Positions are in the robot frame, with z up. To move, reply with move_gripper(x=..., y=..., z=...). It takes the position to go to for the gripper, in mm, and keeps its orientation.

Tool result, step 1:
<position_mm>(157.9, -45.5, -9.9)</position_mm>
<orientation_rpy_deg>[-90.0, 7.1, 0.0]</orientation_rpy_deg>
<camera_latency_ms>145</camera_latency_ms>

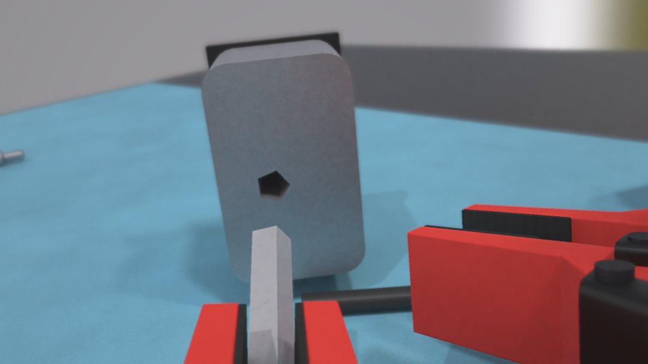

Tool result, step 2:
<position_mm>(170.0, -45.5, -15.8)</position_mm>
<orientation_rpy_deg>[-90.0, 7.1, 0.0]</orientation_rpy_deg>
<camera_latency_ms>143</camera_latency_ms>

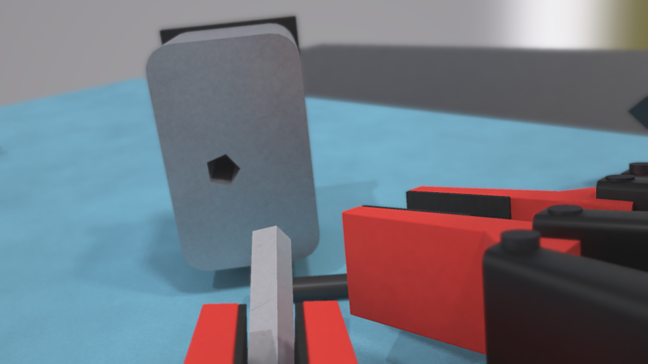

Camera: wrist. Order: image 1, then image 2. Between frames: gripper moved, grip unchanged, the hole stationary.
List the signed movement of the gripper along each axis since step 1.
(12.1, 0.0, -5.9)
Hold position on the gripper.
move_gripper(x=170.0, y=-45.5, z=-15.8)
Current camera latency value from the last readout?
143 ms
